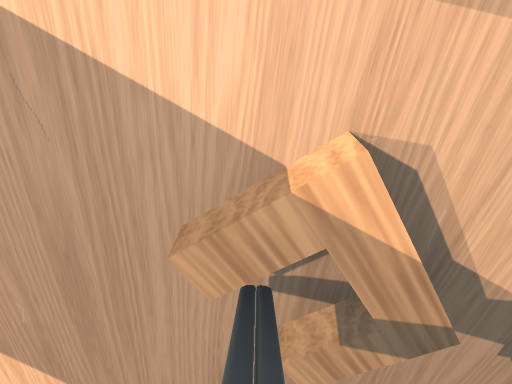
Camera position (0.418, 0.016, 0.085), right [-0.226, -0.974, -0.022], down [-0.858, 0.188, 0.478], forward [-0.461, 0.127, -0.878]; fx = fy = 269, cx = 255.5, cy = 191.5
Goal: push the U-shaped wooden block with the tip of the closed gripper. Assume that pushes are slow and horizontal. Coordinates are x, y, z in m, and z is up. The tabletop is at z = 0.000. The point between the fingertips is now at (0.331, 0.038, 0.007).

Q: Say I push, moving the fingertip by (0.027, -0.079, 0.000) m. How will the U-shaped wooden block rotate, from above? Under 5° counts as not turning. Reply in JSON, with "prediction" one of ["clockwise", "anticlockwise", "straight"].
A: {"prediction": "clockwise"}
